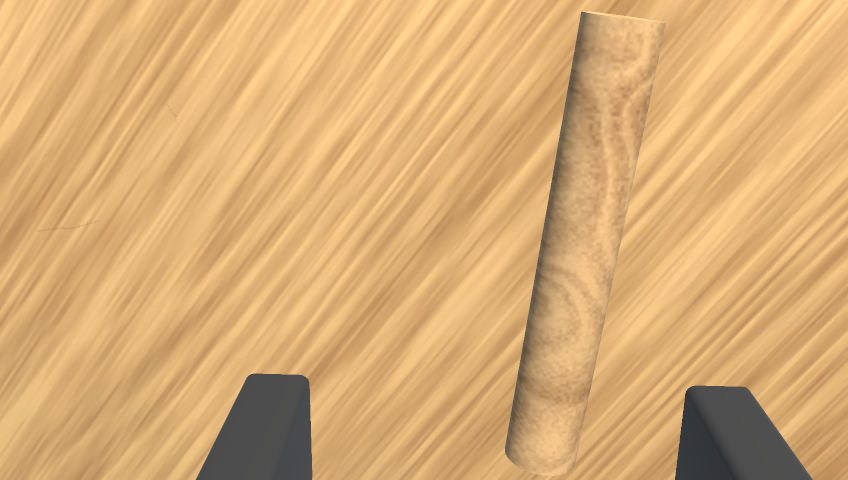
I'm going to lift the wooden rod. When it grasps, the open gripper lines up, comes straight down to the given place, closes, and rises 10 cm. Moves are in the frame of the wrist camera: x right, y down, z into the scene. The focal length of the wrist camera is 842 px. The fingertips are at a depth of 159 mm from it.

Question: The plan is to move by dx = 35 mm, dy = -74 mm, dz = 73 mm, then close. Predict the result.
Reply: It's held firmly, and lifts cleanly.

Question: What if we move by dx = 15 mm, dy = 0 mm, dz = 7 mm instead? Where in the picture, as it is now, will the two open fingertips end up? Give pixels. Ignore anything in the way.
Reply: (394, 420) and (746, 430)

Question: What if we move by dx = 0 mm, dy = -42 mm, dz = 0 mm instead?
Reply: (311, 205) and (678, 213)

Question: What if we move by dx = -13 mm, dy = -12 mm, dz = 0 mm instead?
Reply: (242, 362) and (608, 372)
